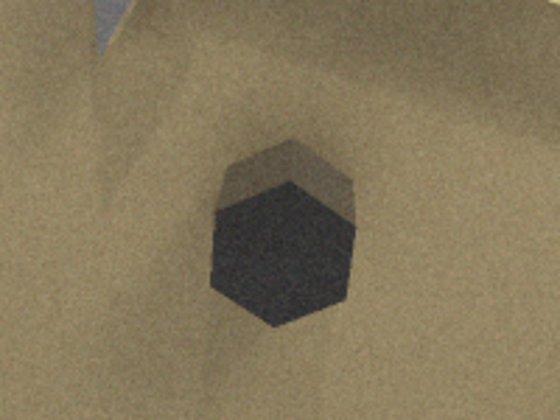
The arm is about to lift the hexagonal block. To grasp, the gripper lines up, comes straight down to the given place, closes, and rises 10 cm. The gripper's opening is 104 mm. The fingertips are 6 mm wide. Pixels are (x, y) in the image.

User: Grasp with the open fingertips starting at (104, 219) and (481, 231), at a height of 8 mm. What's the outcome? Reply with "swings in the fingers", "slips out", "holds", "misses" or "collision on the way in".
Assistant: holds
